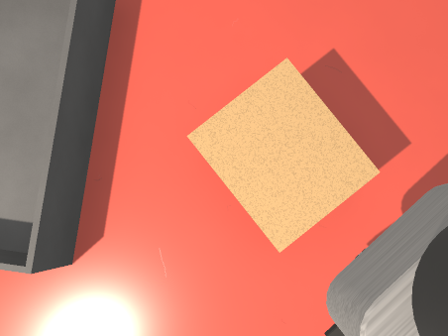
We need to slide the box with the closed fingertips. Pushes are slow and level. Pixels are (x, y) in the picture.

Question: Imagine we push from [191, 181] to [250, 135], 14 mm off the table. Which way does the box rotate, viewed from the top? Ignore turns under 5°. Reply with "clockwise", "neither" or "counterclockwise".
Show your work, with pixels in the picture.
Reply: In the picture, it goes mostly right.
The center of mass is at [279, 162]. Projected to the push's height, it's at [277, 167].
The push's line passes above the center of mass.
Pushing right, above the center of mass, turns it clockwise.
Answer: clockwise
